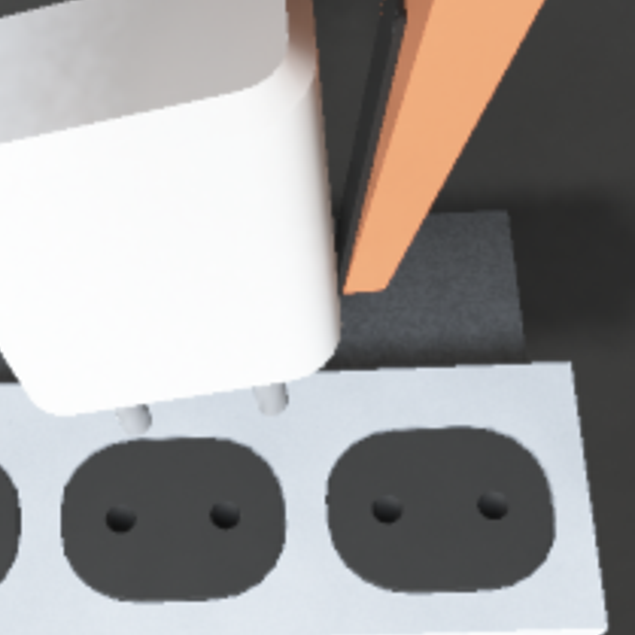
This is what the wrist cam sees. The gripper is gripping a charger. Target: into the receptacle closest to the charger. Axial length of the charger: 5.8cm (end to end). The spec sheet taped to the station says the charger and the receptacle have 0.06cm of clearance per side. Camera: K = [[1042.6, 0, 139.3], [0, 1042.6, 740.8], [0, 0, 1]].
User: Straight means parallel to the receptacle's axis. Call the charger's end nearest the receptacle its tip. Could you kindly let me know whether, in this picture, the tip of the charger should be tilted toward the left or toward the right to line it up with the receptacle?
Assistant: The tip should be tilted toward the left.
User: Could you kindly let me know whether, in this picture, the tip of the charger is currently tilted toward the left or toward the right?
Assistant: The tip is tilted toward the right.
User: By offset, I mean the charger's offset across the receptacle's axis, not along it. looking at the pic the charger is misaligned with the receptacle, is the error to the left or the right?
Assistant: to the right
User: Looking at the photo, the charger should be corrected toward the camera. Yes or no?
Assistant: No
